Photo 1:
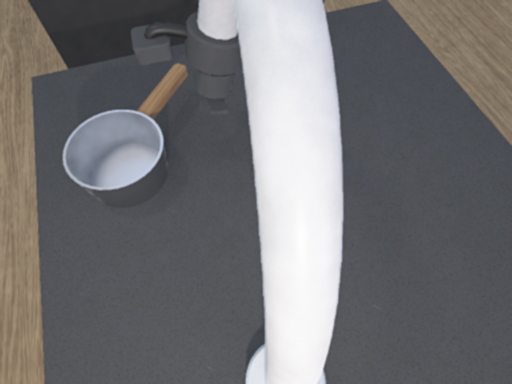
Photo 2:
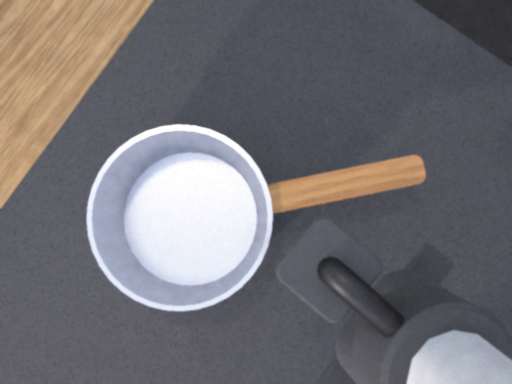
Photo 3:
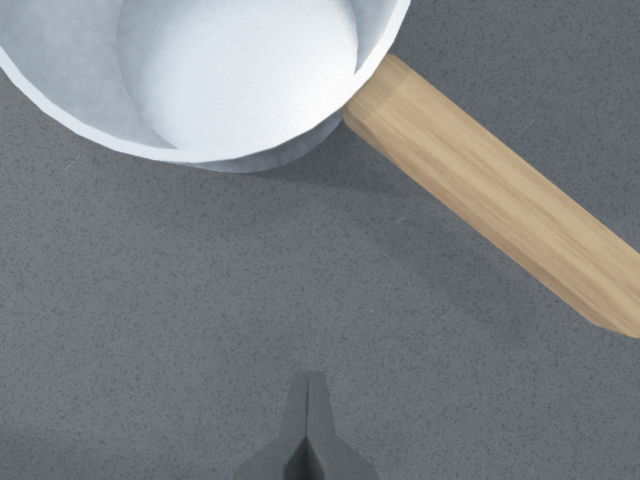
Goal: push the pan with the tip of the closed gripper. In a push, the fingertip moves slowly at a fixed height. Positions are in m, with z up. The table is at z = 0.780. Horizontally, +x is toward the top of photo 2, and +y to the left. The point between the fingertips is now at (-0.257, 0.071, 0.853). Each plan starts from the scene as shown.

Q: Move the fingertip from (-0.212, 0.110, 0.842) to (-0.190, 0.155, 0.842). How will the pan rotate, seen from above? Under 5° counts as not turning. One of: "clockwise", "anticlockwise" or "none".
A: anticlockwise

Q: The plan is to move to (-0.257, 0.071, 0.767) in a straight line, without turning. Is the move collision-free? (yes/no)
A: no
